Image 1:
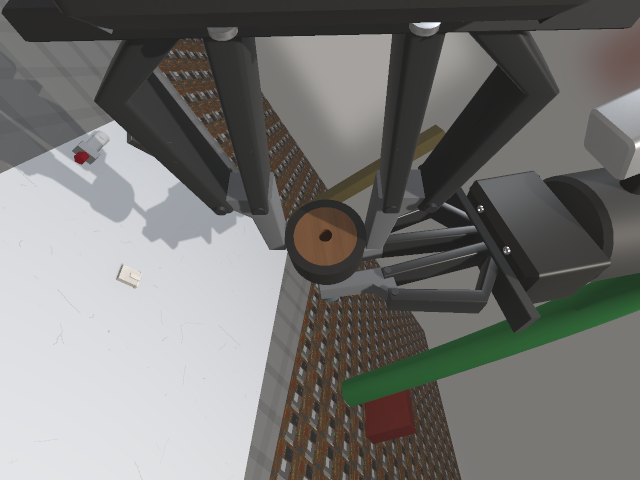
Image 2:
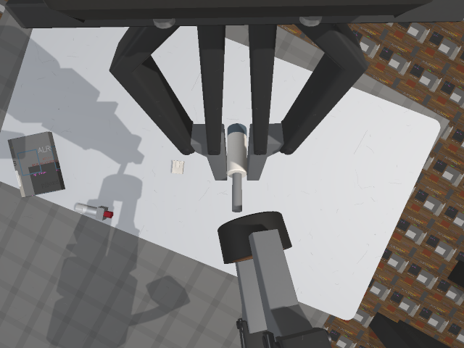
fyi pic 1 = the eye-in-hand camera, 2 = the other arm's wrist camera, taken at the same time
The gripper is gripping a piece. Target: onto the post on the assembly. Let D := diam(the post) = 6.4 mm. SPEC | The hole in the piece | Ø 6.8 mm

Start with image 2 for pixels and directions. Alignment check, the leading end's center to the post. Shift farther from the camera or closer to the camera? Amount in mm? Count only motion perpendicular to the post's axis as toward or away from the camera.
1.5 mm closer
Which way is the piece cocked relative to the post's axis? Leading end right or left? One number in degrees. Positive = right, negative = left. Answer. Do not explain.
-13
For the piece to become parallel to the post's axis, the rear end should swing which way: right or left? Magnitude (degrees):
13 deg left
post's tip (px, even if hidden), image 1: (326, 244)
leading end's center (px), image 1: (326, 249)
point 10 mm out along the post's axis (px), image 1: (326, 234)
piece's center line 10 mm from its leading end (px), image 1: (325, 242)
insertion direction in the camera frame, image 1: [0.07, 0.58, 0.81]
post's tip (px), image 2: (237, 211)
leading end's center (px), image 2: (249, 222)
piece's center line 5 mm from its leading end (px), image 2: (251, 230)
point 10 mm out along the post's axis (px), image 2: (237, 227)
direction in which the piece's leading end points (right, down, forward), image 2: [-0.22, -0.89, 0.40]
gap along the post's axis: 6.6 mm
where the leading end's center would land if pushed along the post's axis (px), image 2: (249, 211)
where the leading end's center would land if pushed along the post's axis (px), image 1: (327, 256)
